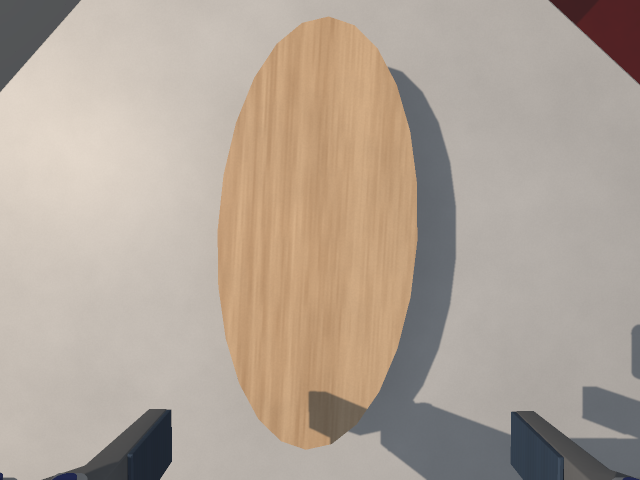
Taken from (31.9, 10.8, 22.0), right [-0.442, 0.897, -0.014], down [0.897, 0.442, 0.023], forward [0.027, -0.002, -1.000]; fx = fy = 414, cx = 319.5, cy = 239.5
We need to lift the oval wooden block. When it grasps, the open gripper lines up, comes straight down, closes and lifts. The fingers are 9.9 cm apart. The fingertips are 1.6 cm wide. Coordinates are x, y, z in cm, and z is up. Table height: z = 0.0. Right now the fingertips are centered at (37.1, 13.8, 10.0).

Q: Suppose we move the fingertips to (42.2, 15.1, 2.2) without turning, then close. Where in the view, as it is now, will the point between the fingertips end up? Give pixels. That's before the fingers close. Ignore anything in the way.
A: (312, 461)

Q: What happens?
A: The fingers miss it, and close on air.
